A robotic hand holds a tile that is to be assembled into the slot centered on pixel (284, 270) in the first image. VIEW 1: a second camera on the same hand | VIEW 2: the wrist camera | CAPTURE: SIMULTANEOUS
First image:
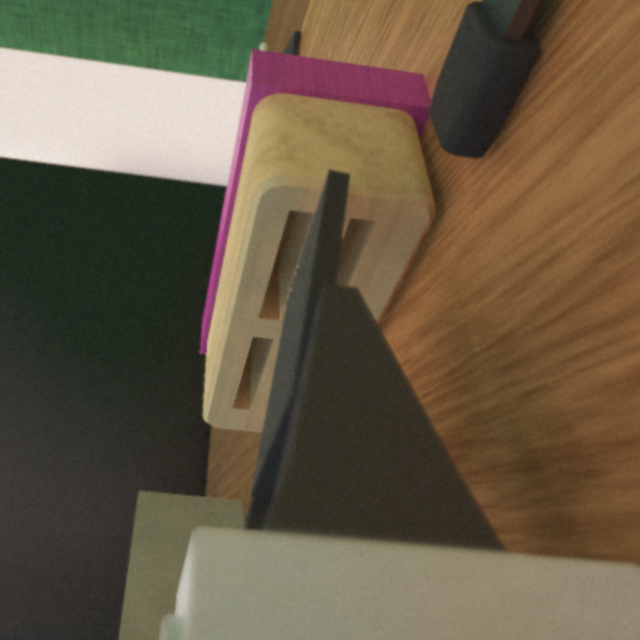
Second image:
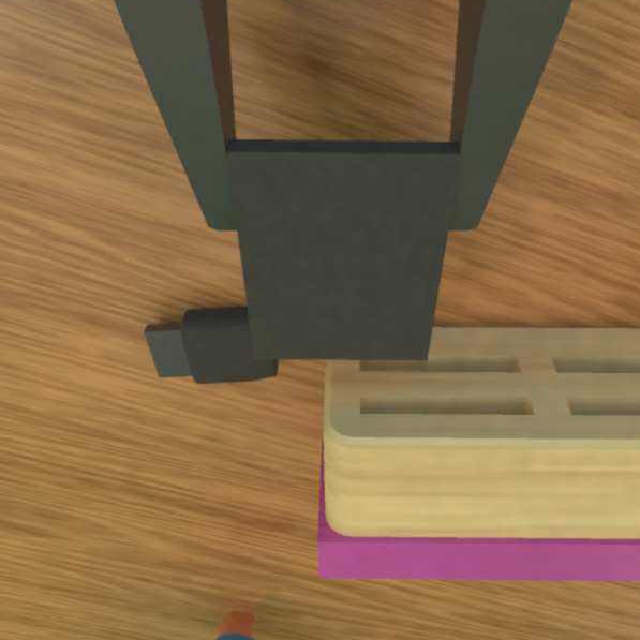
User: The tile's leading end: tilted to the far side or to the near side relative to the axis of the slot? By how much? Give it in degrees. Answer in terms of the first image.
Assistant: far side, 2 degrees
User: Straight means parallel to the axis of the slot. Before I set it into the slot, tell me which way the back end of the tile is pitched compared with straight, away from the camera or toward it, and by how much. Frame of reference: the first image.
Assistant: Toward the camera by 2°
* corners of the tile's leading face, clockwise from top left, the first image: (329, 168), (350, 173), (305, 300), (288, 296)
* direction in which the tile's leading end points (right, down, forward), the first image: [0.21, -0.77, 0.61]
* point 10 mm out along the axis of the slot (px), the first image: (285, 304)
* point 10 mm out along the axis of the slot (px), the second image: (450, 367)
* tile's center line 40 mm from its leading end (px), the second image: (343, 175)
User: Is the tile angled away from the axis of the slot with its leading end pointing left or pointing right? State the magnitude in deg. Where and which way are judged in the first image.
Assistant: right, 9 degrees
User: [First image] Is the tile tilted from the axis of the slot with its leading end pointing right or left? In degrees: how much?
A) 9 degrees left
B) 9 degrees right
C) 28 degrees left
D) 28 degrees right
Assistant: B
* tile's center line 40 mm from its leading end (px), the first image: (285, 424)
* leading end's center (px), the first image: (316, 241)
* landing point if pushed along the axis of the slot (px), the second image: (341, 400)
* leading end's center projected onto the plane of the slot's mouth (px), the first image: (312, 197)
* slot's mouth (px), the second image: (445, 404)
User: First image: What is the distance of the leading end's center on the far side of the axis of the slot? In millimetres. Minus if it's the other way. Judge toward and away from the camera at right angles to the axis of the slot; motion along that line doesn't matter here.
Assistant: -20
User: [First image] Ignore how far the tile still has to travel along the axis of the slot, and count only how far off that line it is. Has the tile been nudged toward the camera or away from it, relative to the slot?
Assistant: Toward it
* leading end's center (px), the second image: (340, 353)
